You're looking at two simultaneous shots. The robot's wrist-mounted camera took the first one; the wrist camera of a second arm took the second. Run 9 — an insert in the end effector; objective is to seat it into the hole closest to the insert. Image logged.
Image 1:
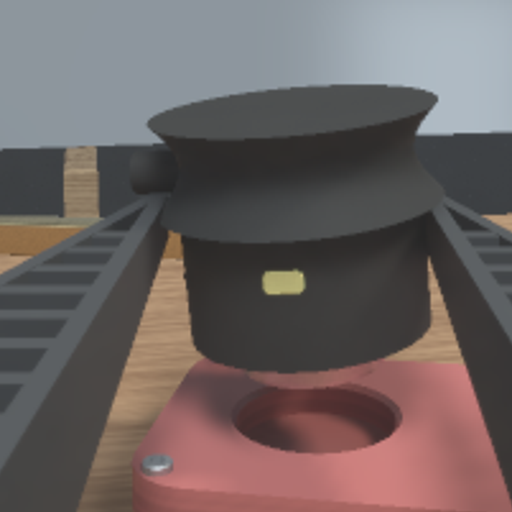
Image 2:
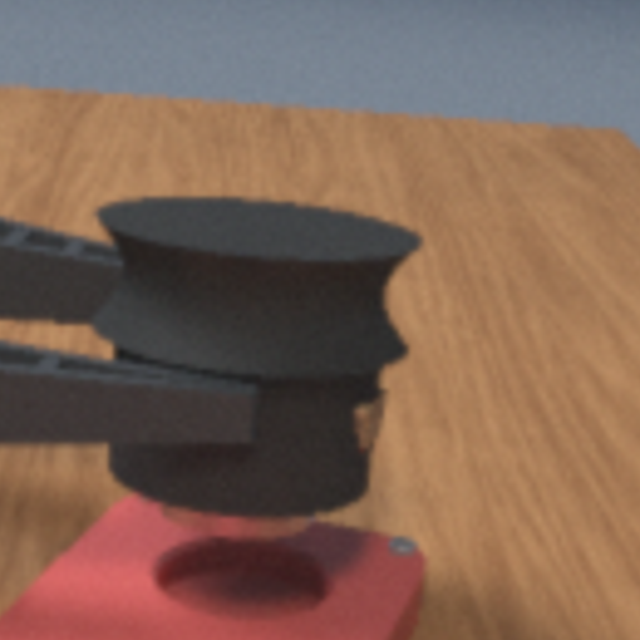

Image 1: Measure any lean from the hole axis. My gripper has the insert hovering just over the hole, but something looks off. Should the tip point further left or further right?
Further left.

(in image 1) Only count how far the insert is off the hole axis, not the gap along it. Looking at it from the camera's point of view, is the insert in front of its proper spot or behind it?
front

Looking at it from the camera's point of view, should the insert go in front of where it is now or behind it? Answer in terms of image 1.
behind

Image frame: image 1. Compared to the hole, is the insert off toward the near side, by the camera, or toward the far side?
Toward the near side, 2.1 mm.
